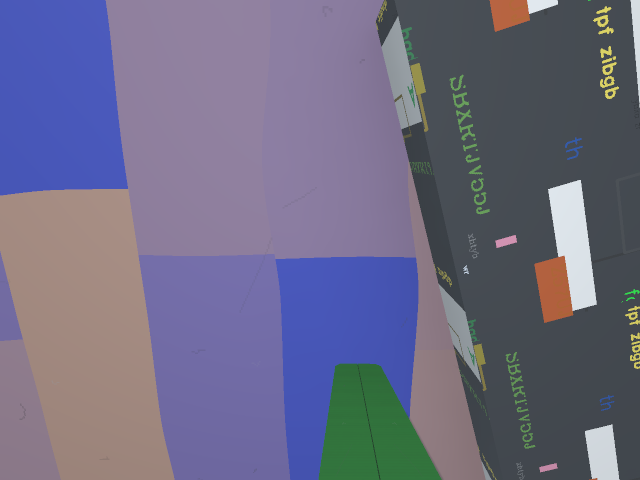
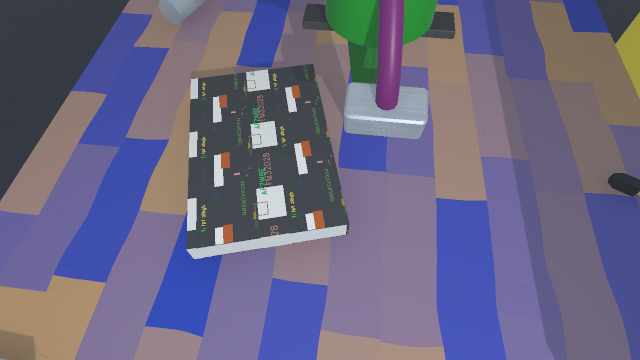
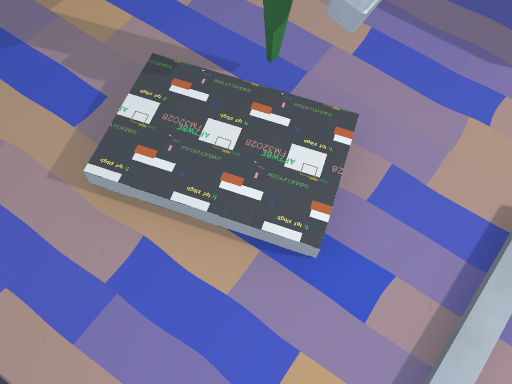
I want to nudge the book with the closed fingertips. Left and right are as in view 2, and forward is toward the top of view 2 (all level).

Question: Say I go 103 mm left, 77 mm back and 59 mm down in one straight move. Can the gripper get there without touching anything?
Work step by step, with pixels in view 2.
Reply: Path of the gripper's tip: [364, 133] to [257, 236]
Height above the table: 21 mm to -38 mm
After 31 mm, a finger hits the book at [332, 150].
Answer: No
